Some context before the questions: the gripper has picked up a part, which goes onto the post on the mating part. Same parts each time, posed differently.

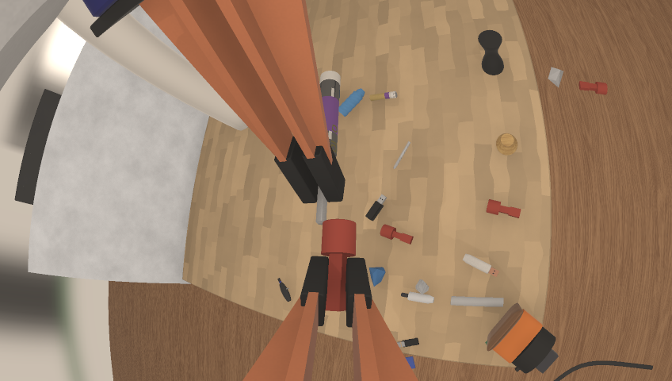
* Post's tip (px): [320, 224]
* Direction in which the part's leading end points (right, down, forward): [0.04, -0.93, 0.36]

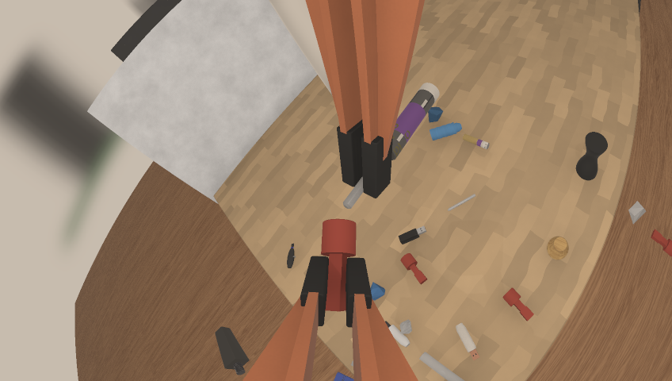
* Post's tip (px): [345, 206]
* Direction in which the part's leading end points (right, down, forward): [0.04, -0.93, 0.36]

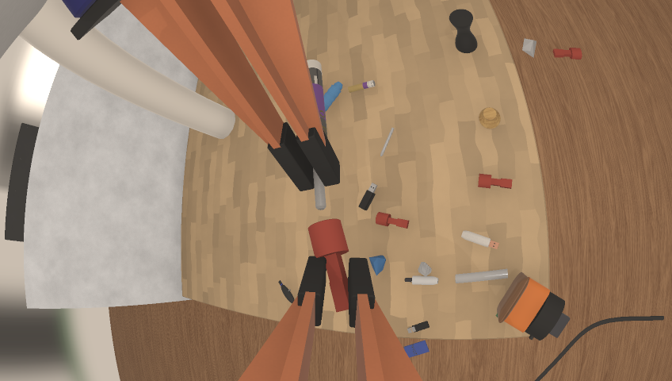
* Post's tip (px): [321, 209]
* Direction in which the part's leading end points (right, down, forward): [-0.25, -0.90, 0.34]

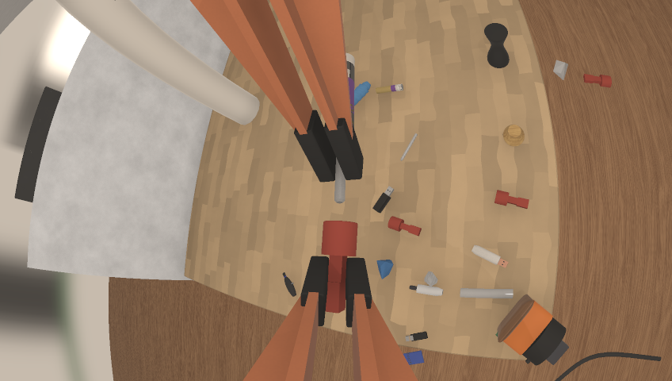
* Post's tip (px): [339, 202]
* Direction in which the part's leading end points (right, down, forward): [0.06, -0.98, 0.21]

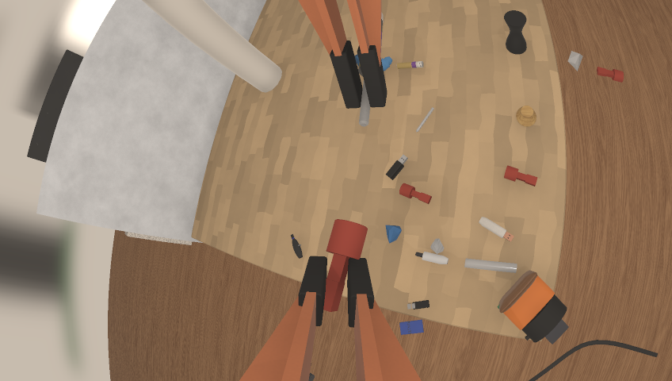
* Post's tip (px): [363, 125]
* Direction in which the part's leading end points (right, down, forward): [0.27, -0.93, 0.25]

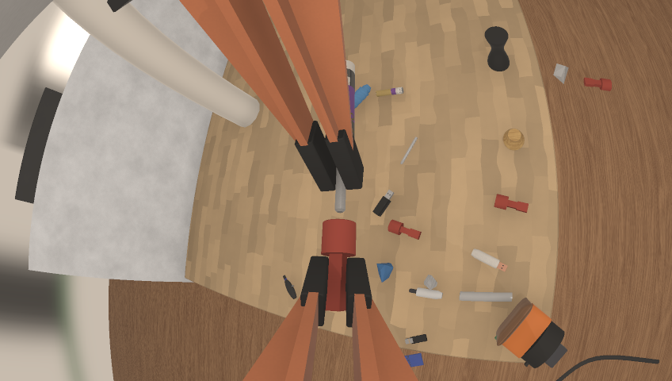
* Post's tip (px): [339, 212]
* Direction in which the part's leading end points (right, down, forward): [0.04, -0.93, 0.36]

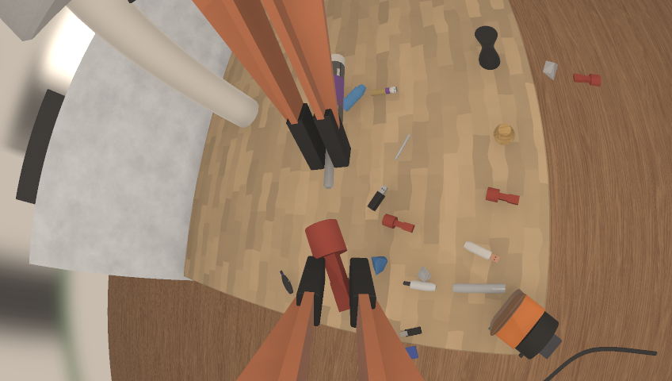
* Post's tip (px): [328, 187]
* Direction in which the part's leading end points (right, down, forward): [-0.32, -0.89, 0.33]
